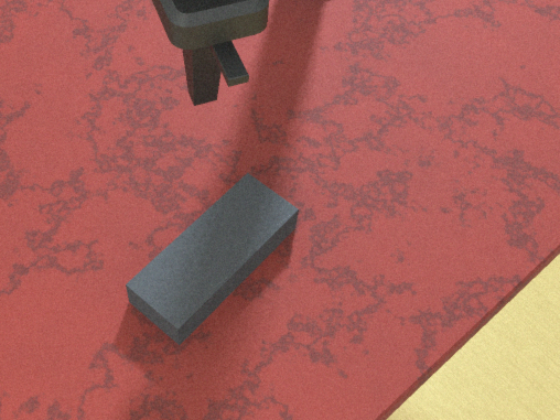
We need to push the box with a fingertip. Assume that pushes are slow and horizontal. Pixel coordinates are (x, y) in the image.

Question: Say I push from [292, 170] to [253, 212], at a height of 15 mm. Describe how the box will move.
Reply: It slides along with almost no turn.
